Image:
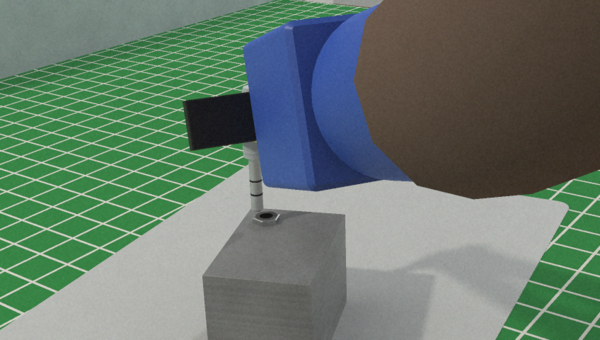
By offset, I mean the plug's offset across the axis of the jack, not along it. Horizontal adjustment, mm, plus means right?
4 mm
